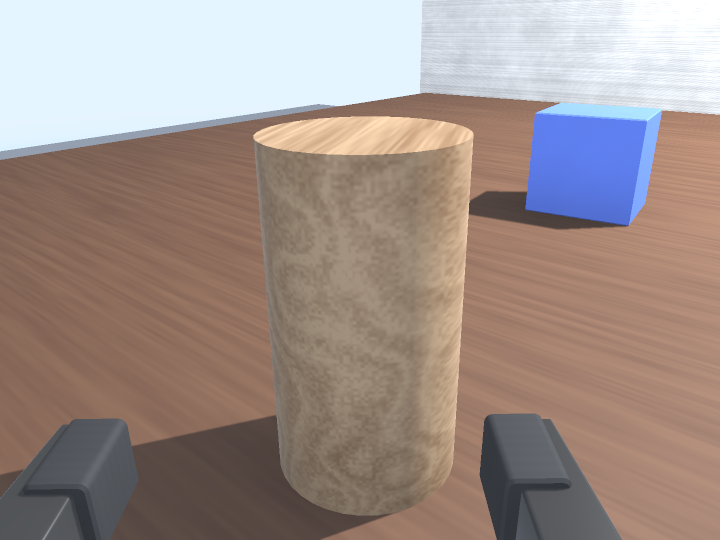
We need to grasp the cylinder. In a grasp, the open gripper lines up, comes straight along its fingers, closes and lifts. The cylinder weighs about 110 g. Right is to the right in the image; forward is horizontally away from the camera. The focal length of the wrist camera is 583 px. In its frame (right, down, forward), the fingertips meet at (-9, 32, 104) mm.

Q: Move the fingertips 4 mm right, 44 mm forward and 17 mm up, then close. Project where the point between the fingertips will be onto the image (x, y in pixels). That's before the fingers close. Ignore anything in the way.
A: (335, 264)

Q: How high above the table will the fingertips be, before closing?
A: 64 mm

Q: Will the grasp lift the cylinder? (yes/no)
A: no

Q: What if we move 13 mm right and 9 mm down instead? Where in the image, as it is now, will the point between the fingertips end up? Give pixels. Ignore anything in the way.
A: (379, 485)

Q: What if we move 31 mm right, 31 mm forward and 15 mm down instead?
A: (450, 411)

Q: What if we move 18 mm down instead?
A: (311, 524)

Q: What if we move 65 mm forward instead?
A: (326, 293)

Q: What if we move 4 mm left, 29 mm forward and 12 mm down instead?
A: (303, 408)

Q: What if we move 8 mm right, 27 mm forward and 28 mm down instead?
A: (353, 467)

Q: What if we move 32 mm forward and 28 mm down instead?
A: (323, 453)
